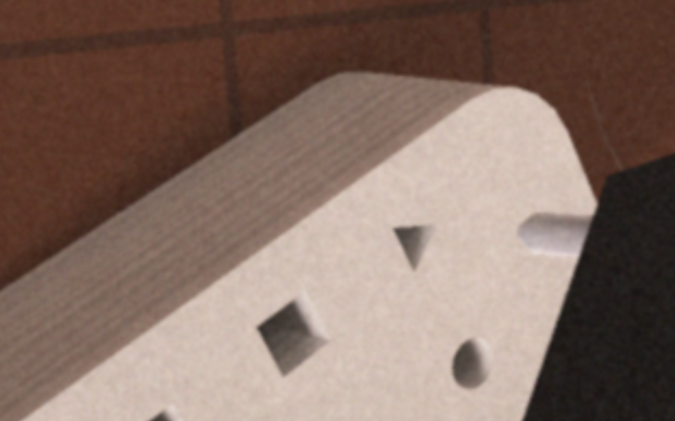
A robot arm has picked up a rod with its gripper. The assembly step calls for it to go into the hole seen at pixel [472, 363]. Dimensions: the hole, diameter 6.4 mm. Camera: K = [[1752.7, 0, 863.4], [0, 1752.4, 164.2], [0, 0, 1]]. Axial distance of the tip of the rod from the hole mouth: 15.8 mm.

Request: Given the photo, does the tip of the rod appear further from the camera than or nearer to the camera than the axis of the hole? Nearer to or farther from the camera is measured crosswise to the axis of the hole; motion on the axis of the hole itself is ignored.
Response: Nearer
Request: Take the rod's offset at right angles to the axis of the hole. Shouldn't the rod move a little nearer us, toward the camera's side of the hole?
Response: No
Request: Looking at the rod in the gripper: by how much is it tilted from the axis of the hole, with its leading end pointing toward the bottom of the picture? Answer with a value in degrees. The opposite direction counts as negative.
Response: 4
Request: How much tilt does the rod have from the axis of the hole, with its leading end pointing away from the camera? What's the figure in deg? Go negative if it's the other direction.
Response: 3
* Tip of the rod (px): (523, 231)
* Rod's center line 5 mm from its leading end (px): (551, 233)
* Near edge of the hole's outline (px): (452, 360)
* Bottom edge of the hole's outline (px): (466, 389)
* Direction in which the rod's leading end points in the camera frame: [-0.75, -0.02, 0.66]
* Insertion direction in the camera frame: [-0.78, -0.09, 0.62]
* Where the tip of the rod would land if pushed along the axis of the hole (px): (437, 216)
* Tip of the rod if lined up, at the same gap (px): (558, 385)
